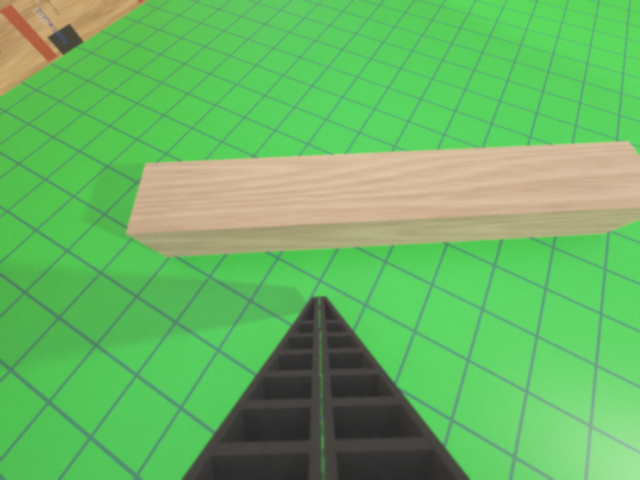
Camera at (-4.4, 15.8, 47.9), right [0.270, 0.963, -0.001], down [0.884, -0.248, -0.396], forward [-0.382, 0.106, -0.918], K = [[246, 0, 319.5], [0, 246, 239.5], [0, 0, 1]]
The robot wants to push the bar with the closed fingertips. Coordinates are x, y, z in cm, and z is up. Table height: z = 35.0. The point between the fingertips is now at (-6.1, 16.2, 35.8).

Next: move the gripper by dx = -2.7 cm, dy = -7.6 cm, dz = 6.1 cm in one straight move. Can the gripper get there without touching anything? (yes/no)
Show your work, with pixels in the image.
Path of the gripper's tip: (319, 306) to (14, 252)
Height above the table: 0.8 cm to 6.8 cm
Nothing is in the way.
Answer: yes
